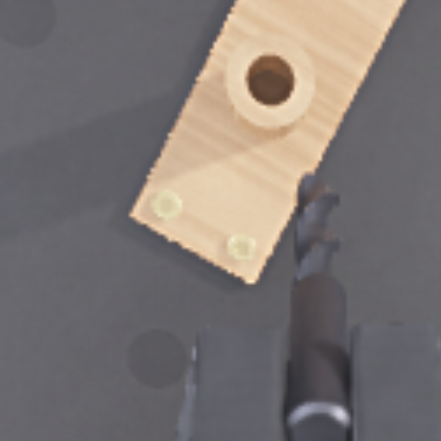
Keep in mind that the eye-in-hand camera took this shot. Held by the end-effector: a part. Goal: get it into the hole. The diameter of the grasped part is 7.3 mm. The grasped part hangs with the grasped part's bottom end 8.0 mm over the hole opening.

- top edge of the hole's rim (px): [269, 54]
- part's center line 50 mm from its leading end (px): [318, 327]
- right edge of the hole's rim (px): [295, 80]
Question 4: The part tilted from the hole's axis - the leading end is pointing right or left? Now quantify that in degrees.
right, 4 degrees
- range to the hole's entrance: 17.7 cm
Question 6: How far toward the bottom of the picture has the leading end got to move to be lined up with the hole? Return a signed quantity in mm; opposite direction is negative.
-18.0
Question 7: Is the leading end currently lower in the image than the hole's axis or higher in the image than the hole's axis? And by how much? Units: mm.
lower, 18.0 mm
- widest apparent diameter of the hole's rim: 53 px
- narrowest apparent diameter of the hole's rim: 49 px
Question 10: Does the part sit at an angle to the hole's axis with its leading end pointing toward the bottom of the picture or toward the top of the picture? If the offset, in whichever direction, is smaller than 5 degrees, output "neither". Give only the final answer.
up
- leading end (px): [317, 189]
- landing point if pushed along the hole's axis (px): [315, 190]
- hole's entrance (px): [270, 80]
